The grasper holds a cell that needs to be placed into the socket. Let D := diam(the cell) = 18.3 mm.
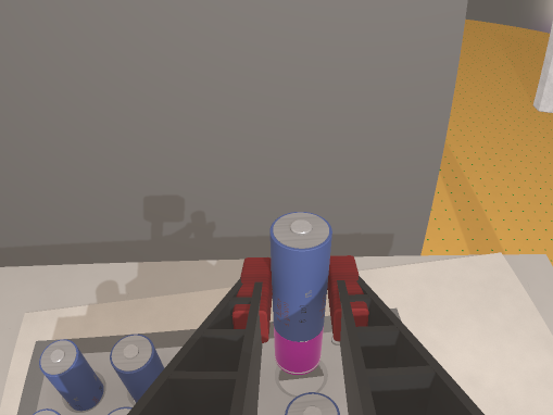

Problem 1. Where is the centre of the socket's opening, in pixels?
x=301, y=374

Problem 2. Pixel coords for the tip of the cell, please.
x=297, y=356

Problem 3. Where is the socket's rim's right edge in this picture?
x=323, y=374

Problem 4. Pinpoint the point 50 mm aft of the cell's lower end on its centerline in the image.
x=300, y=266

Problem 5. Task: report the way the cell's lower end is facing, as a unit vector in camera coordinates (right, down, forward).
[-0.02, 0.71, 0.71]

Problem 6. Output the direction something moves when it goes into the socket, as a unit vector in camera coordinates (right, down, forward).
[0.01, 0.70, 0.72]

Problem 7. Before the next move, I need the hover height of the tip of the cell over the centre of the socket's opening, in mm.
11.1 mm

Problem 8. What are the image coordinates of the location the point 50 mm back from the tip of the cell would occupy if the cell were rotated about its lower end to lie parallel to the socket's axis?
x=294, y=267

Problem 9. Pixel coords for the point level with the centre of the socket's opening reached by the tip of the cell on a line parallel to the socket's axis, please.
x=298, y=370

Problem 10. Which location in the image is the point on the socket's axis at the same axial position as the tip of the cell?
x=300, y=360

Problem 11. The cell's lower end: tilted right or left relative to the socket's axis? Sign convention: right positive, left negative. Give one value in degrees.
-1.9

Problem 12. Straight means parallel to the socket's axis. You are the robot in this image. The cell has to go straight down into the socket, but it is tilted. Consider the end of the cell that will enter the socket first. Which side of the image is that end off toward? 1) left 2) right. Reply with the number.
1

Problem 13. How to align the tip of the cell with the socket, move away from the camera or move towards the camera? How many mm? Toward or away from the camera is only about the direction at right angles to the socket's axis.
Towards, 2.0 mm

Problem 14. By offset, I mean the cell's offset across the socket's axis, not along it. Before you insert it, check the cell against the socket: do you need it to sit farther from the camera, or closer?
Closer

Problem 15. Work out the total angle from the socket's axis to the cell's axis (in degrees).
2.0°
